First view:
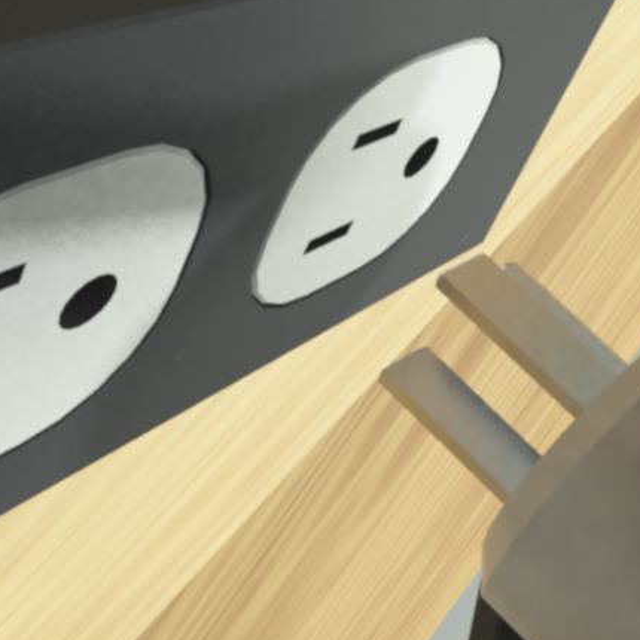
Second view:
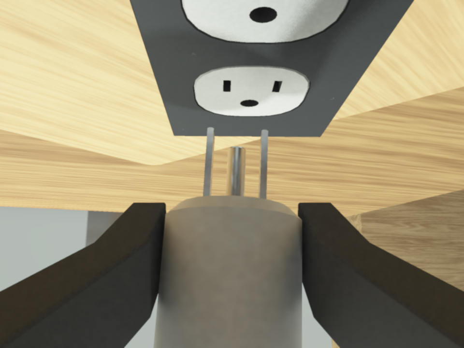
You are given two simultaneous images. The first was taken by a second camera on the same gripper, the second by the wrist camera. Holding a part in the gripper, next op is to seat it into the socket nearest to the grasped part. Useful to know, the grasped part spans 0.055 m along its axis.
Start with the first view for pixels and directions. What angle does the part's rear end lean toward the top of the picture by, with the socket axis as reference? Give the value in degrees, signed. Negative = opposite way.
-4
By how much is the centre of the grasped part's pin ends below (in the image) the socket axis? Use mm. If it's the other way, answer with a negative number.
+4.6
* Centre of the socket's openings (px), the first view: [385, 172]
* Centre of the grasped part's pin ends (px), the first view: [461, 296]
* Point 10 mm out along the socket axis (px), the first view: [464, 235]
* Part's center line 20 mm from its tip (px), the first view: [616, 442]
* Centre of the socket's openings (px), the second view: [250, 94]
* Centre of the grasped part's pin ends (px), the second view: [237, 140]
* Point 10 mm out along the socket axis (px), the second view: [251, 130]
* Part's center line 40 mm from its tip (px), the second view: [229, 306]
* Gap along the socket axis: 13.6 mm
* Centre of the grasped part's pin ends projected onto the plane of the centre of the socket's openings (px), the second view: [237, 90]
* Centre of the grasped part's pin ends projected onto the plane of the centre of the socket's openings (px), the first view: [354, 209]
